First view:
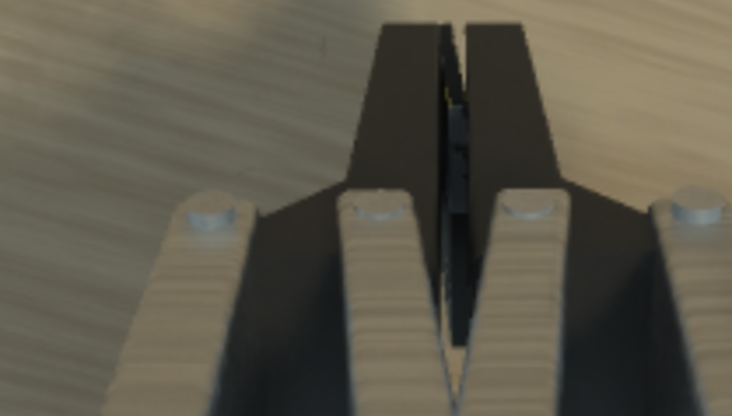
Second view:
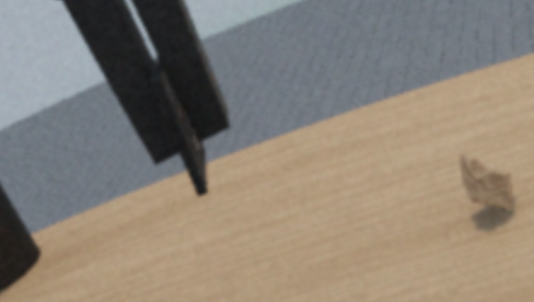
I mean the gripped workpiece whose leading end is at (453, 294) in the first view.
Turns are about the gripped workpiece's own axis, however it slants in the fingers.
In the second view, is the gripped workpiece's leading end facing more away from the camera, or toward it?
Toward
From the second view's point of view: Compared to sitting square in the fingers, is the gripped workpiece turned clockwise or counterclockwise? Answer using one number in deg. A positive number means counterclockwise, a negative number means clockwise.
-4
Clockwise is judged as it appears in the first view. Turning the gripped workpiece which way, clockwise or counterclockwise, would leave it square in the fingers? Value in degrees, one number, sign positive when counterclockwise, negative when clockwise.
-4
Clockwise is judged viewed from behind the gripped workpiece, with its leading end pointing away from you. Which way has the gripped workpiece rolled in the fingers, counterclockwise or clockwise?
Counterclockwise
